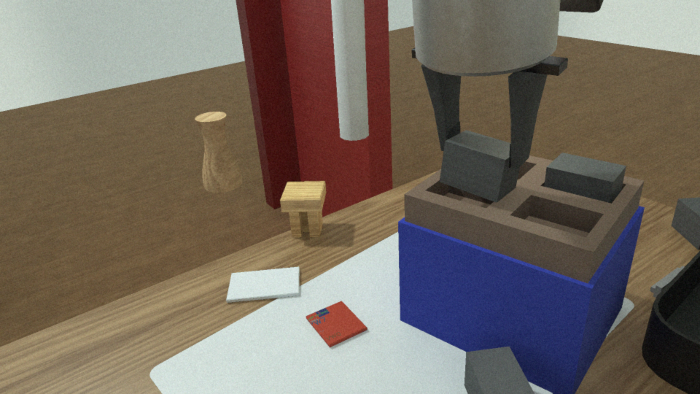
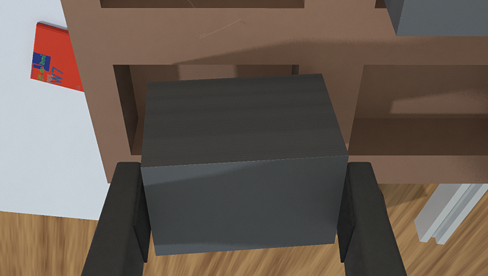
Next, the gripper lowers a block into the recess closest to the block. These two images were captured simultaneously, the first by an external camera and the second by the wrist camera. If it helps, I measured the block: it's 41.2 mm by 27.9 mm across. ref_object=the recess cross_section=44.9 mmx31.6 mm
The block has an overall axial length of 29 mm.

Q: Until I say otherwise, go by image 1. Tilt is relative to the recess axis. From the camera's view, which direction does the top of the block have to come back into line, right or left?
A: Left
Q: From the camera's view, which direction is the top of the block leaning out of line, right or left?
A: Right
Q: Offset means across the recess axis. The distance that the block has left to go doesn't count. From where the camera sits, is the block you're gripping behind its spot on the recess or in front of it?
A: In front
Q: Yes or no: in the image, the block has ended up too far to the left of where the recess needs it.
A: No
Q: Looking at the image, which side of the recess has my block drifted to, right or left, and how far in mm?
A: Right, 7.0 mm
